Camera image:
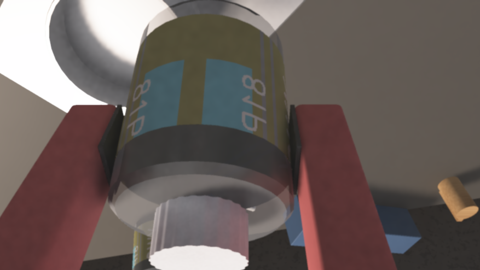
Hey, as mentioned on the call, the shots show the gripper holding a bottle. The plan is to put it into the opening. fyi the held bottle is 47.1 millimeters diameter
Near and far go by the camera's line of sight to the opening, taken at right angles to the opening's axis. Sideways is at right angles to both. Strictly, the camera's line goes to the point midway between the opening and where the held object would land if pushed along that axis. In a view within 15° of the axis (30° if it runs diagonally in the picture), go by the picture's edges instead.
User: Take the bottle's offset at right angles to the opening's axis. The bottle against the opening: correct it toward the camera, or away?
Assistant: away

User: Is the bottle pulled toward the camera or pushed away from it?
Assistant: pulled

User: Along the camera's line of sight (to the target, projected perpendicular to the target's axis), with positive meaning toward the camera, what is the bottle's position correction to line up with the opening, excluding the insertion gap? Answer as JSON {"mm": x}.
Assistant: {"mm": -21.1}

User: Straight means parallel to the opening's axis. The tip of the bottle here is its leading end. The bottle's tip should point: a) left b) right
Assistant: b

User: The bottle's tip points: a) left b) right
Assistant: a

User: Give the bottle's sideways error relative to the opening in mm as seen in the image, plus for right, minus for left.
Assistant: +30.3 mm

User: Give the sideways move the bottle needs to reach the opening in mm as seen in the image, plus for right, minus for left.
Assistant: -30.3 mm

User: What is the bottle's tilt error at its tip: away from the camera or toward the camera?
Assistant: The tip is off by 17° toward the camera.
